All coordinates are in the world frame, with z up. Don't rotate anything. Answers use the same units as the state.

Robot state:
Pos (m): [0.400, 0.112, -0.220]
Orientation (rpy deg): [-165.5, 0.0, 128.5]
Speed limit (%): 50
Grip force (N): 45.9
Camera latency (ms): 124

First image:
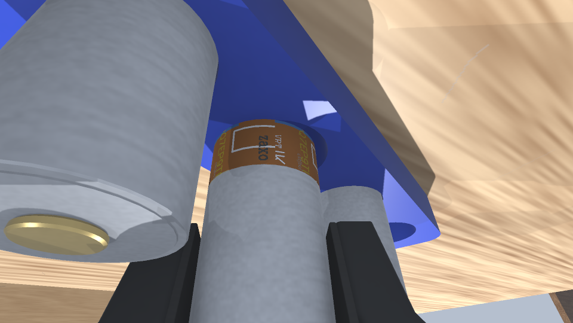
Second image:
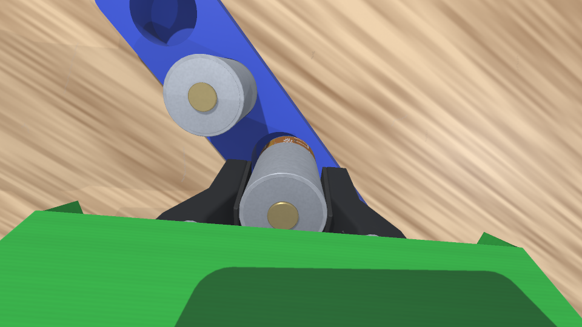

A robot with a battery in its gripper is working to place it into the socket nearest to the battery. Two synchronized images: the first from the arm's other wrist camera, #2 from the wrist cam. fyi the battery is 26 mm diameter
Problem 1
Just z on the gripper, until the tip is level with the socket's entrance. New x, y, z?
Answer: [0.400, 0.112, -0.220]

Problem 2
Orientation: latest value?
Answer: [-165.5, 0.0, 128.5]

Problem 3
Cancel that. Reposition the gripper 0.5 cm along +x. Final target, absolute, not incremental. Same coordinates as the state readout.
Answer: [0.405, 0.112, -0.220]
